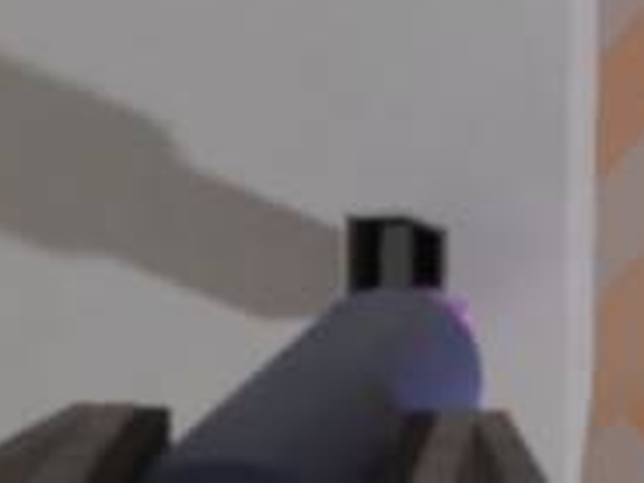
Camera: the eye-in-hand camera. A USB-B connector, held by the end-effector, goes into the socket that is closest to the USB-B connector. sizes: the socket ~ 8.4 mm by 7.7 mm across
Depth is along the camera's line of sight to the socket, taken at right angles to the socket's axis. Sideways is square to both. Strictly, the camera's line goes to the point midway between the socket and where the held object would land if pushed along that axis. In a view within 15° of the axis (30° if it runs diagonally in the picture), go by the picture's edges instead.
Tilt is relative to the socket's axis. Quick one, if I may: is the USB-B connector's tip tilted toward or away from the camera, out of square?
Away

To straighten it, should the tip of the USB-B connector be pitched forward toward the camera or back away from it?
The tip should be pitched forward toward the camera.

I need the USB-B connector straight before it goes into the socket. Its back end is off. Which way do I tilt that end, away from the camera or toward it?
Away from the camera.

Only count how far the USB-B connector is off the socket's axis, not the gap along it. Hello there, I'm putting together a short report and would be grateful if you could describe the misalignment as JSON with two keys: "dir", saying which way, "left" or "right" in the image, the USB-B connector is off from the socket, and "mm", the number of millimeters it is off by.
{"dir": "right", "mm": 4.4}

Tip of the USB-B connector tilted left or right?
Right

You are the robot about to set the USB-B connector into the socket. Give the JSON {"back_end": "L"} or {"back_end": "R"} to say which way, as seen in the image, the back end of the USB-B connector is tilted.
{"back_end": "L"}

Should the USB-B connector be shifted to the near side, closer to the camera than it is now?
Yes

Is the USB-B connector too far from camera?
Yes

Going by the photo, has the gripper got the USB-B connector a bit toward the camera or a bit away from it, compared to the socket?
A bit away from the camera, 1.8 mm.
